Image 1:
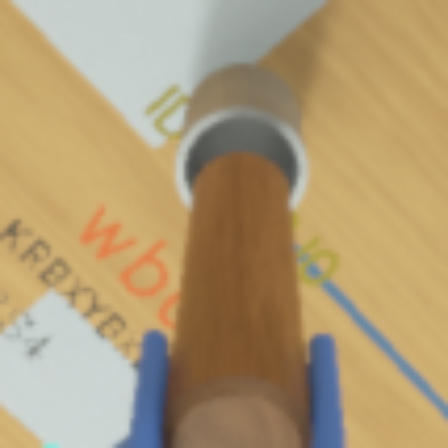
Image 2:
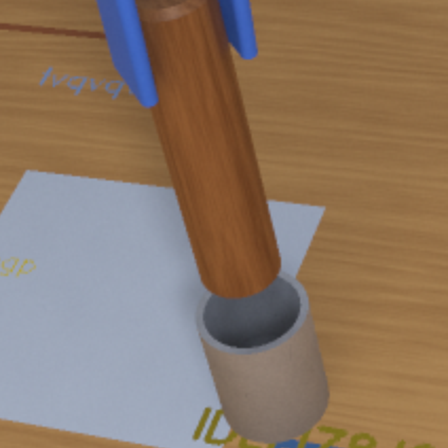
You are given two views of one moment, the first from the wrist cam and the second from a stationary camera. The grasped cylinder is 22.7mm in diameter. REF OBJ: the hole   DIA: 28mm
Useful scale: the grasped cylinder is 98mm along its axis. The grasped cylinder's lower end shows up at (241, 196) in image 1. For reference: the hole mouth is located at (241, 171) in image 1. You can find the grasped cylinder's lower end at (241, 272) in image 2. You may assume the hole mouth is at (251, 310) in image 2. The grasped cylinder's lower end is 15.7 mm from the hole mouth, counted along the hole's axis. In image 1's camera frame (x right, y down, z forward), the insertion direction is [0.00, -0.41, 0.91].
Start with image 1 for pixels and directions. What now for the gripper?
It's lined up and straight, so slide it straight in.
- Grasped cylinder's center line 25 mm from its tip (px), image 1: (240, 241)
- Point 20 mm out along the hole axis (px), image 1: (240, 203)
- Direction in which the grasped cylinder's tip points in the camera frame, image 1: [0.00, -0.41, 0.91]
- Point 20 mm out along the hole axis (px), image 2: (238, 261)
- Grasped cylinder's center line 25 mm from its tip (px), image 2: (224, 208)
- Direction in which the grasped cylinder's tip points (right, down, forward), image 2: [0.16, 0.67, 0.73]
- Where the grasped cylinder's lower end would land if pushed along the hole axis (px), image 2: (251, 310)
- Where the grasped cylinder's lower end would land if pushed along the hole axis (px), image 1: (241, 171)
